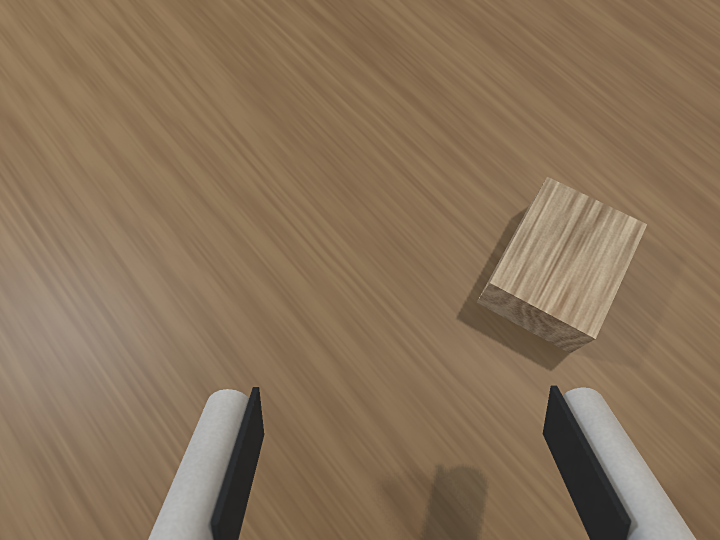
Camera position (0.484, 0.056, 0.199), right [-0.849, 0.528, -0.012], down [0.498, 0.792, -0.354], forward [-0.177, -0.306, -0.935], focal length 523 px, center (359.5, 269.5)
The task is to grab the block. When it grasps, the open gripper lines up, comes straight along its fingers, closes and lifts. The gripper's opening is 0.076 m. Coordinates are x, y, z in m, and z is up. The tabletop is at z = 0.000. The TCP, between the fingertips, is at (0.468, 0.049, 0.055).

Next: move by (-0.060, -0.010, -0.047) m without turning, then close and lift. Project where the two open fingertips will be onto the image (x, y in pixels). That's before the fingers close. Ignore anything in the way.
(412, 314) and (613, 312)

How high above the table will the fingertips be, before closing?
0.008 m

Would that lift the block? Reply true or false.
false

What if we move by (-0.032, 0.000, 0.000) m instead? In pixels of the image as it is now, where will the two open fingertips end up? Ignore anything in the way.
(362, 348) and (636, 347)

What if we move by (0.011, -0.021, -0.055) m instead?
(236, 392) and (438, 391)

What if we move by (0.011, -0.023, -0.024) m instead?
(211, 373) and (448, 371)

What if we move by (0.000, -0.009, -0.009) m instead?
(252, 387) and (514, 386)

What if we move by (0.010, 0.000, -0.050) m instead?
(264, 440) and (478, 439)

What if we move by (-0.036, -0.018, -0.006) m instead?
(342, 296) and (594, 294)

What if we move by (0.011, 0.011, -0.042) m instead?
(271, 469) and (499, 468)
